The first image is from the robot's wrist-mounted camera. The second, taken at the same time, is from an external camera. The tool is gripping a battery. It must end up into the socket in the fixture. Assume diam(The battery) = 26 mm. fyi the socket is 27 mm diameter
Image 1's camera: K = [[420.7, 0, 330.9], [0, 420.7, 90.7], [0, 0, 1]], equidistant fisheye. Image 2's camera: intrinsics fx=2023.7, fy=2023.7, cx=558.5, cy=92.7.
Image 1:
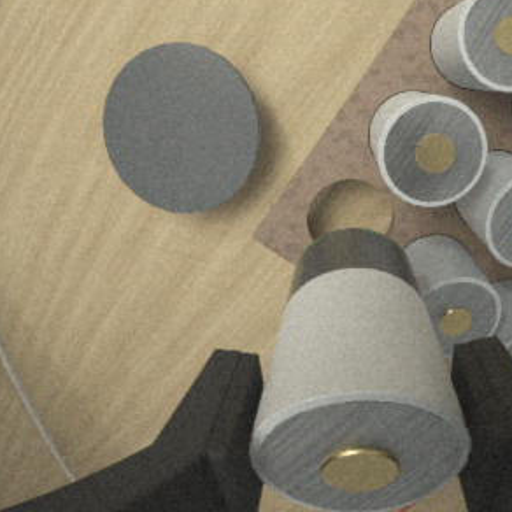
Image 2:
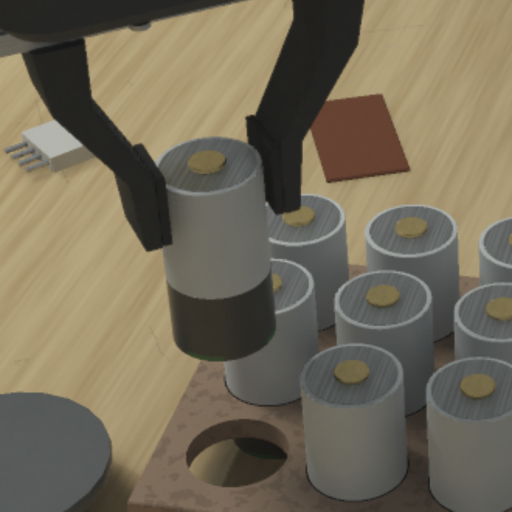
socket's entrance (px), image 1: (350,221)
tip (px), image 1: (353,281)
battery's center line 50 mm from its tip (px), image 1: (360,465)
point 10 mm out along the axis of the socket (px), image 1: (351,232)
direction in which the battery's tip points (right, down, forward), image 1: [0.03, -0.04, 1.00]
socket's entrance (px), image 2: (237,452)
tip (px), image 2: (224,330)
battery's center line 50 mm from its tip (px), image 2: (207,164)
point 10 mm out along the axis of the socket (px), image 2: (234,422)
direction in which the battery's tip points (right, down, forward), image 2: [0.00, 0.86, 0.52]
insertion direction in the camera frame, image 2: [0.00, 0.86, 0.51]
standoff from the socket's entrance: 40.2 mm
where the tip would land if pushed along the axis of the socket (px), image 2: (237,452)
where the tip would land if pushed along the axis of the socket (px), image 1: (350,221)
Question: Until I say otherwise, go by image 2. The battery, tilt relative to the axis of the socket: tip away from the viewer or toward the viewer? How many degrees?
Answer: 0 deg
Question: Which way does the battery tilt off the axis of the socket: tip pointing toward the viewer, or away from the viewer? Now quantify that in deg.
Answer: 0 deg
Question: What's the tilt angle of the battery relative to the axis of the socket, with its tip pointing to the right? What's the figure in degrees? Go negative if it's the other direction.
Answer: 0
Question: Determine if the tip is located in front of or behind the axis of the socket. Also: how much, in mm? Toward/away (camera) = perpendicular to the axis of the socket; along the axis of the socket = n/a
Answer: in front, 0.1 mm
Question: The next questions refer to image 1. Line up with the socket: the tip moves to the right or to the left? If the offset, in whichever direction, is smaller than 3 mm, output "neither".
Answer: neither
